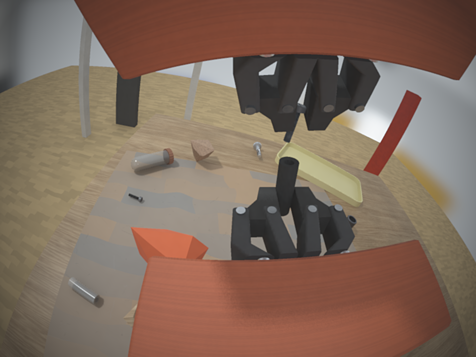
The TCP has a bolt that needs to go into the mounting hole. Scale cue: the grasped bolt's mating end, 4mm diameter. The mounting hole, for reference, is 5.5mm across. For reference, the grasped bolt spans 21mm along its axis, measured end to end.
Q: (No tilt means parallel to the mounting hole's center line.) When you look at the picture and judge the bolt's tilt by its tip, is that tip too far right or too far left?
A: The tip is too far left.
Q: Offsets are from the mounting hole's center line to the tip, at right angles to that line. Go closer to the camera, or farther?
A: Closer.
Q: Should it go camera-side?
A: Yes.
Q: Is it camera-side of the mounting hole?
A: No.
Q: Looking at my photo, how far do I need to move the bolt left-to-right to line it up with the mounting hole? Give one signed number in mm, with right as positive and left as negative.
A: +2.9 mm
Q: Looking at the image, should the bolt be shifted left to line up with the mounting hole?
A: No
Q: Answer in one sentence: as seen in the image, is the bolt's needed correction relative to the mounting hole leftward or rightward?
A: Its needed correction is rightward.
